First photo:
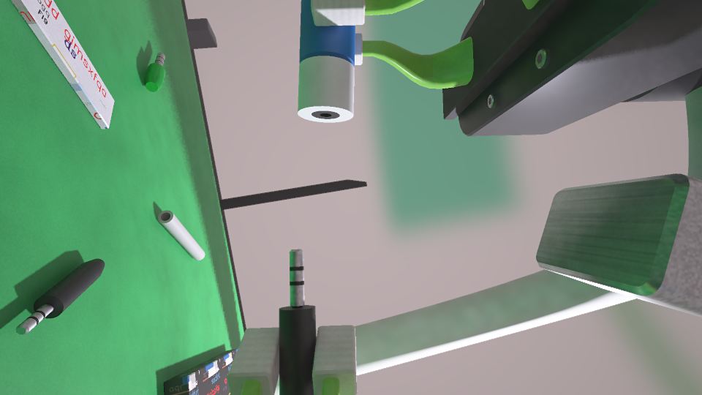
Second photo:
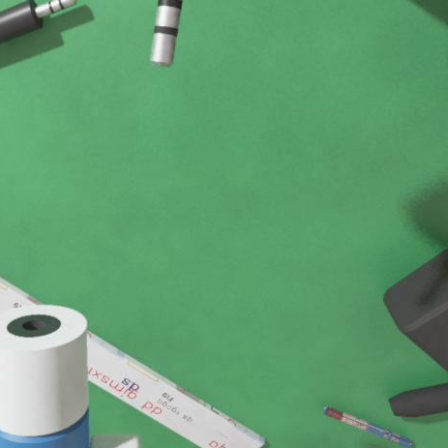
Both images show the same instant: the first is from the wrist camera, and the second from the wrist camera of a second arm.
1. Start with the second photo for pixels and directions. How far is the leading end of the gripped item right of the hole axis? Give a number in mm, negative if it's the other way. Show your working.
Tip at (160, 66), hole at (34, 325)
Gap along the axis ≈ 40.4 mm
Pushed straight in, it lands at (154, 314)
Its miss has a component of 120.8 px right
Scale that way ≈ 5.85 px/mm
Offset = 120.8 / 5.85 = 20.6 mm
Answer: 20.6

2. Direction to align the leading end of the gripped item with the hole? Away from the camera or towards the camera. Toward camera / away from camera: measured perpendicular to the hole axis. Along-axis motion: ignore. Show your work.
The second photo: tip at (160, 66), hole at (34, 325)
The first photo: tip at (296, 249), hole at (325, 115)
Let g be the gap along the axis, d the offset away from the second photo's camera, and s the offset to the right in the second photo
s ≈ 20.7 mm
In the second photo it looks 36.8 mm out along the axis: 0.91 g + 0.41 d - 0.06 s = 36.8
In the first photo it looks -6.4 mm across the axis (right is positive): -0.99 d - 0.15 s = -6.4
Solving: g = 40.3 mm, d = 3.3 mm
Answer: Towards

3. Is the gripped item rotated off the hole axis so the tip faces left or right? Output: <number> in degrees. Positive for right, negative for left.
-7

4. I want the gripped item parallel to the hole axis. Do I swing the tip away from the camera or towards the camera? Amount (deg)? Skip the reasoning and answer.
Towards, 4°
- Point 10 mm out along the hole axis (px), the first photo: (324, 146)
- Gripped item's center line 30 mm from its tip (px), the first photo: (298, 378)
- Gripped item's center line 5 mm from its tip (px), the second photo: (166, 29)
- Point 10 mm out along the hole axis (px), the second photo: (30, 268)
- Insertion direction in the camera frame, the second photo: [0.00, 0.96, 0.30]
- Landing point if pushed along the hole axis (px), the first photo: (301, 91)

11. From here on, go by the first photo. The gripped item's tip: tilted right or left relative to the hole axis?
Left

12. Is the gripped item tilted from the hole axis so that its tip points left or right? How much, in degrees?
Left, 3°
